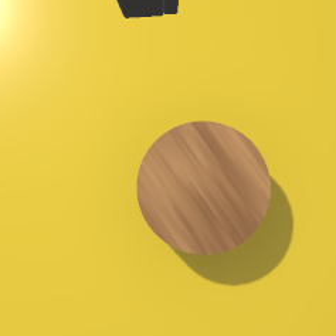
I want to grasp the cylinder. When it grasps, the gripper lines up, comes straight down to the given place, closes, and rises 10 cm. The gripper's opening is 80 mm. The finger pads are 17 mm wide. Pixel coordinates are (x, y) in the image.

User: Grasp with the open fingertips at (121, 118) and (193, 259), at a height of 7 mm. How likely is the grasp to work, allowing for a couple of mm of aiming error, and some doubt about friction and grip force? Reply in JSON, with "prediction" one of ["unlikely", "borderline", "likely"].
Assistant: {"prediction": "borderline"}
